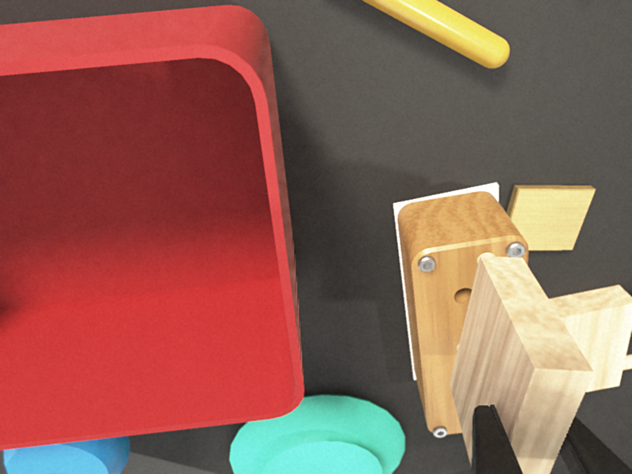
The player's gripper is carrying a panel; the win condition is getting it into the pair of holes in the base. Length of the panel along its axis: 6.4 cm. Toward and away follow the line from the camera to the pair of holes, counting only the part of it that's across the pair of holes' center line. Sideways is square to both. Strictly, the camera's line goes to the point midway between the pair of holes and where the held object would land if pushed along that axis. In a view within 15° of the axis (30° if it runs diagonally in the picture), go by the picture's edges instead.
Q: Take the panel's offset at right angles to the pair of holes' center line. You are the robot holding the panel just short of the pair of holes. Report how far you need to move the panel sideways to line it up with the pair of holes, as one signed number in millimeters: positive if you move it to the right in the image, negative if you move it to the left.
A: -7.7 mm

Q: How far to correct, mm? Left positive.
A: 7.7 mm

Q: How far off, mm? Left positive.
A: -7.7 mm

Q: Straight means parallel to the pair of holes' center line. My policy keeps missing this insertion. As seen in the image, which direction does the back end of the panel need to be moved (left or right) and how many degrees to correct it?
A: Right, 2 degrees

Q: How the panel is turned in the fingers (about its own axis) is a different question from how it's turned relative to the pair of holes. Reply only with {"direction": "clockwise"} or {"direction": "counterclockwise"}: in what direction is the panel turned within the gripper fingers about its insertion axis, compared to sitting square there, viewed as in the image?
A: {"direction": "clockwise"}

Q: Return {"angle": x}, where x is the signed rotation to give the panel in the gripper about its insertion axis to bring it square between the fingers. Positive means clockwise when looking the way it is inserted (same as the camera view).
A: {"angle": -2}

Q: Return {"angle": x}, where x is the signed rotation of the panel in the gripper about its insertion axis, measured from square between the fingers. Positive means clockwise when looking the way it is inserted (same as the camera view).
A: {"angle": 2}

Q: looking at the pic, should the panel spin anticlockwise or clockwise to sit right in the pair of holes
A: anticlockwise

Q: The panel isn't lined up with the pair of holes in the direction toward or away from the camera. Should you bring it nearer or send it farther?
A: Farther

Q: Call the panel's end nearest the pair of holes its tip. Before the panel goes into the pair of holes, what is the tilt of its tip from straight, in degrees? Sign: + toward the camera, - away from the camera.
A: -4°

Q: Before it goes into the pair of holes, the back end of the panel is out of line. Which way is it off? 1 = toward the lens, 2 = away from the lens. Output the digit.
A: 1
